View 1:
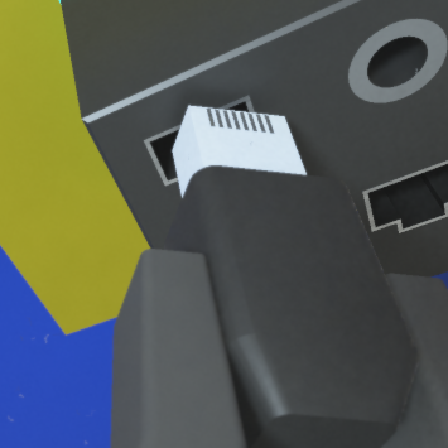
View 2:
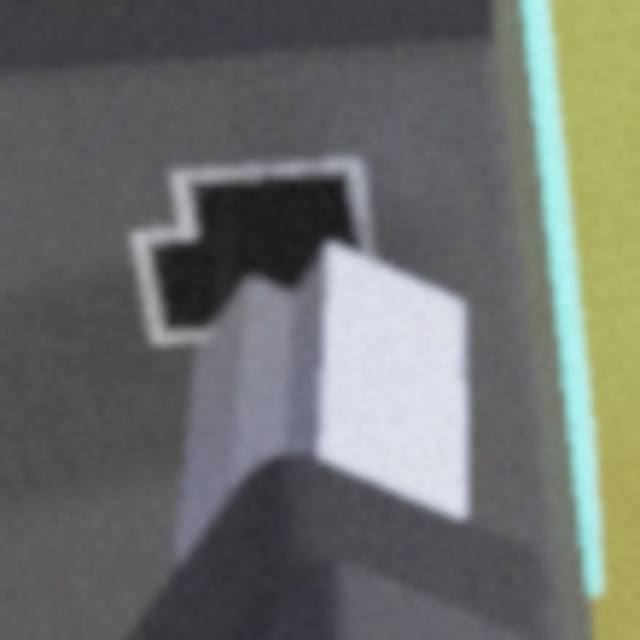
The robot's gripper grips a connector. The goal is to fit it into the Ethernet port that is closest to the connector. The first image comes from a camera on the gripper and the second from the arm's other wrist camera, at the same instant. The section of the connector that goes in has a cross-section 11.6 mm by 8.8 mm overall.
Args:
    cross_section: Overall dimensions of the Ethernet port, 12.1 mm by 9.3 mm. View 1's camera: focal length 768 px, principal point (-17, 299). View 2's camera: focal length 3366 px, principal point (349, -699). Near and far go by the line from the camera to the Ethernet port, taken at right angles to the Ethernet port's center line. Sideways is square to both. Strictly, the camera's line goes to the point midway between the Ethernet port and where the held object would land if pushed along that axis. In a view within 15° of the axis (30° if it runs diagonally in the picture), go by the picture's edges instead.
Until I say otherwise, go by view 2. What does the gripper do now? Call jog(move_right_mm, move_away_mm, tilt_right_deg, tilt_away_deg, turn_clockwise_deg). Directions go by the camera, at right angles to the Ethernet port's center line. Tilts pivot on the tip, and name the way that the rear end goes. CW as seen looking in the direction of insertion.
jog(-2.3, -2.5, 0, 3, -35)
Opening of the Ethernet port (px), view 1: (204, 142)
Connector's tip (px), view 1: (226, 132)
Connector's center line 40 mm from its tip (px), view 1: (307, 411)
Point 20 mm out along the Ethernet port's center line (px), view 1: (243, 252)
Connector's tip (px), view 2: (333, 359)
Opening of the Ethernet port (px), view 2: (284, 278)
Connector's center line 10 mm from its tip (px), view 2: (325, 530)
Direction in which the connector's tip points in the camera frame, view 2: [0.03, -0.43, 0.90]
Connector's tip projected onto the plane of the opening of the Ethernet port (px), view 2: (334, 321)
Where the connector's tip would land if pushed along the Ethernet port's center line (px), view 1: (222, 122)
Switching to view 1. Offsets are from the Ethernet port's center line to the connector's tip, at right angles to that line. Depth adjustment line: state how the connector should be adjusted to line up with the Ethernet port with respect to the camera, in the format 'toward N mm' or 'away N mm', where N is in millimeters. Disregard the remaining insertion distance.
away 1.9 mm
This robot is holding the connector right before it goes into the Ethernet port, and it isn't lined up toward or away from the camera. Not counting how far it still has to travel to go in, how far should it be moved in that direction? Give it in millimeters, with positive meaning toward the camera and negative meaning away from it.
-1.9 mm
